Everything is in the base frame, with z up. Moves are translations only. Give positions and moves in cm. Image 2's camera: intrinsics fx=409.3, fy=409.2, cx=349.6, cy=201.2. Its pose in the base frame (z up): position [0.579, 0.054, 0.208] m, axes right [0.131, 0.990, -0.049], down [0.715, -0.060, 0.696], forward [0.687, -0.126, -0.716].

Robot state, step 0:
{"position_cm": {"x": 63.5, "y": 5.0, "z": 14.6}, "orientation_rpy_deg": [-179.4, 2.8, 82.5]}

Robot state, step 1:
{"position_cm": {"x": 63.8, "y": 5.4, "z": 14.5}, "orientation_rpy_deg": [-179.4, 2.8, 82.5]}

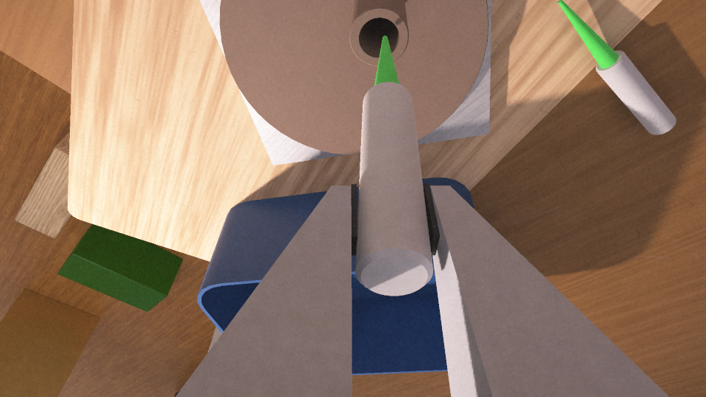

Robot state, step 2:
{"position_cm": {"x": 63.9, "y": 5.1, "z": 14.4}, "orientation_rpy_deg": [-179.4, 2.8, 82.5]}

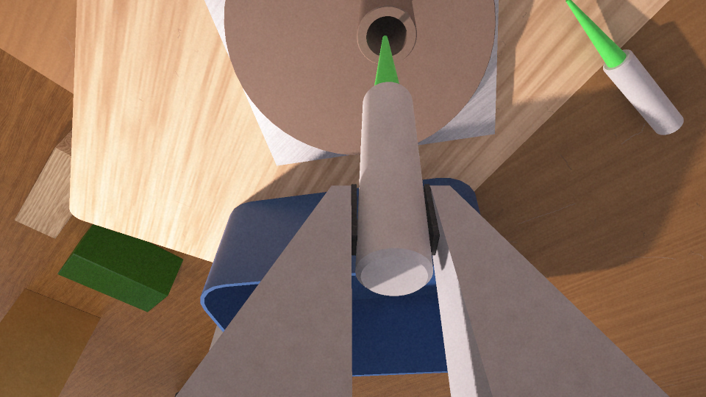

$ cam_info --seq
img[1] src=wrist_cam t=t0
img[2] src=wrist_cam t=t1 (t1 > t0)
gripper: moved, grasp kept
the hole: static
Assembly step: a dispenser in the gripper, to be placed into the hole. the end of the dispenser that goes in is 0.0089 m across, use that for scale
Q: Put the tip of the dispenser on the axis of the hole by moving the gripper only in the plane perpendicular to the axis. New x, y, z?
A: {"x": 64.0, "y": 5.2, "z": 14.4}

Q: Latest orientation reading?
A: [-179.4, 2.8, 82.5]
